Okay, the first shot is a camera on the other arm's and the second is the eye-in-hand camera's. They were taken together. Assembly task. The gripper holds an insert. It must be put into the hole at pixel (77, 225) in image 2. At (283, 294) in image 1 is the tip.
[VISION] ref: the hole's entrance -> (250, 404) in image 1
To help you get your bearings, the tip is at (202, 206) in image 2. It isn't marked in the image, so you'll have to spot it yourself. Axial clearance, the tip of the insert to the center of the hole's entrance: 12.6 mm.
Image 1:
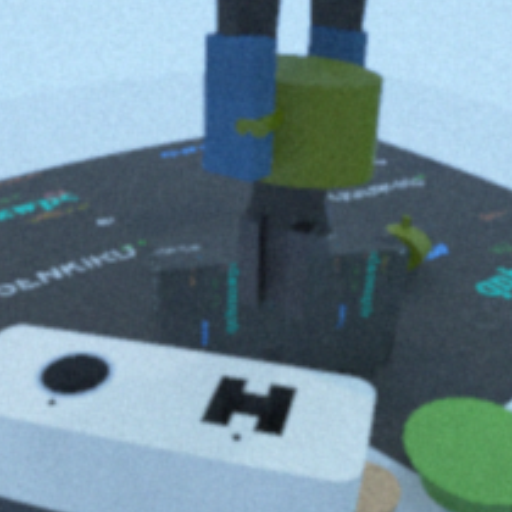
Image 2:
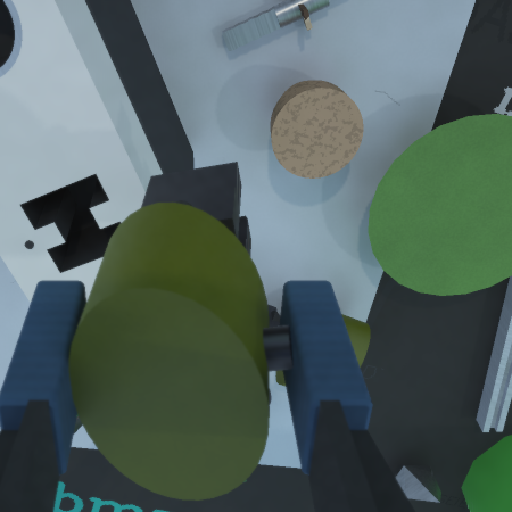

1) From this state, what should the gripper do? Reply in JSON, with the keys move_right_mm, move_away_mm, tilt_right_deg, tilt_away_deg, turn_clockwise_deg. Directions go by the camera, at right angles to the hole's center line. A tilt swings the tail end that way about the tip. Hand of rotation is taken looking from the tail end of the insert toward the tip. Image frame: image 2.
{"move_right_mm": -24.7, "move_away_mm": 14.2, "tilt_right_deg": 5, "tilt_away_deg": -3, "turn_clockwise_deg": -10}

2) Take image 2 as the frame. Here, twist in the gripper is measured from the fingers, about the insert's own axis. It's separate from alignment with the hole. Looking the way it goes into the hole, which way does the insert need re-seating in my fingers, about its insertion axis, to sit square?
Clockwise

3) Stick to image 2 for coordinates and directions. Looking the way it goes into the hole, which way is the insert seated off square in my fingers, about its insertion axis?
Counterclockwise

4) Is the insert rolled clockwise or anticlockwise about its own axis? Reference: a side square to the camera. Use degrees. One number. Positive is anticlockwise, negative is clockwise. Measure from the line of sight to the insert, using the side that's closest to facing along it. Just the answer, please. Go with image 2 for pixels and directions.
+20
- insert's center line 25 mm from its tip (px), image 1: (287, 202)
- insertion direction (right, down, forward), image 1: [-0.05, 0.78, 0.62]
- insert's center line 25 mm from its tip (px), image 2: (191, 276)
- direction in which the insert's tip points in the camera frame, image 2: [0.10, -0.61, 0.79]
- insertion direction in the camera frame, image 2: [0.00, -0.58, 0.81]
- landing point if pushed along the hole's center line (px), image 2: (201, 181)
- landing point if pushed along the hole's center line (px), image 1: (280, 338)

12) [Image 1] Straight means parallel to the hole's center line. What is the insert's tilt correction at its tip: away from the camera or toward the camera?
The tip needs 6° toward the camera.

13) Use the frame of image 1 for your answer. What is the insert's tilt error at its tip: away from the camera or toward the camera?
The tip is off by 6° away from the camera.
